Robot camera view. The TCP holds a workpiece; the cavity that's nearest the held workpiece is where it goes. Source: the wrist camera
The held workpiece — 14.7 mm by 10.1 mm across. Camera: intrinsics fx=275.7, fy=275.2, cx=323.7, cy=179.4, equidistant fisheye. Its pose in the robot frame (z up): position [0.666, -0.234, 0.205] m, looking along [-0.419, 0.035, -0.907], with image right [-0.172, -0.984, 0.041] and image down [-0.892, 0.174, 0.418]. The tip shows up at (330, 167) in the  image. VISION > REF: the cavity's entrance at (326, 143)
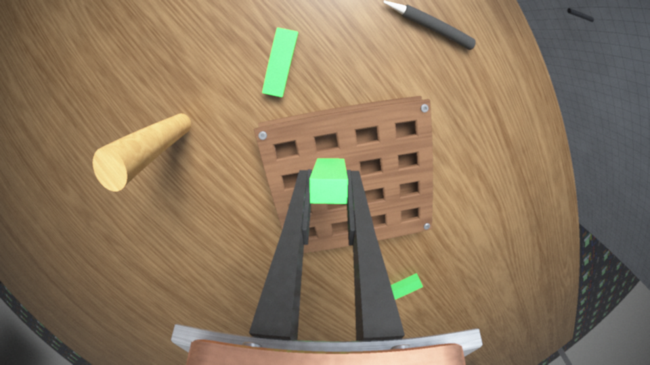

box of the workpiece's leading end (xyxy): [317, 158, 344, 176]
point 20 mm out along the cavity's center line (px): (328, 152)
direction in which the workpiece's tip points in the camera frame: [0.04, -0.24, 0.97]
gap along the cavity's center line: 41.8 mm
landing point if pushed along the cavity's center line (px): (326, 144)

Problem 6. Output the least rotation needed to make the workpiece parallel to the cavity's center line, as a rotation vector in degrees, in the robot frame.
[3, -11, 0]

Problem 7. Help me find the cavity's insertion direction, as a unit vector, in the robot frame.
[0.00, 0.00, -1.00]

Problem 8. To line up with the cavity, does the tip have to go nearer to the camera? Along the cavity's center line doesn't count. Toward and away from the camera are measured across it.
yes

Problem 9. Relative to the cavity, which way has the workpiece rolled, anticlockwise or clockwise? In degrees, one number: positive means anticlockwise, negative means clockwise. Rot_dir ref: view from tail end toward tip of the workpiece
-10.1

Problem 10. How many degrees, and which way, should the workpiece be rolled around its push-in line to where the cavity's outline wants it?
10.1° counterclockwise.

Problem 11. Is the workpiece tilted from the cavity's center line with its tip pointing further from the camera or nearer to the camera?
further

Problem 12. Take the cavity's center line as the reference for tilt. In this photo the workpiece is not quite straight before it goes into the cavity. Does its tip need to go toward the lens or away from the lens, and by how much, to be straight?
Toward the lens, 11.2°

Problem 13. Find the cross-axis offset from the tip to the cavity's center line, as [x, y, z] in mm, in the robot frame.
[1.4, 0.0, 0.0]

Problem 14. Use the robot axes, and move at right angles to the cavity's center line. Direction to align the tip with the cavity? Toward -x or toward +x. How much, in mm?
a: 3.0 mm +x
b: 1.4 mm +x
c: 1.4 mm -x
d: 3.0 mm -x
b
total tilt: 11.6°
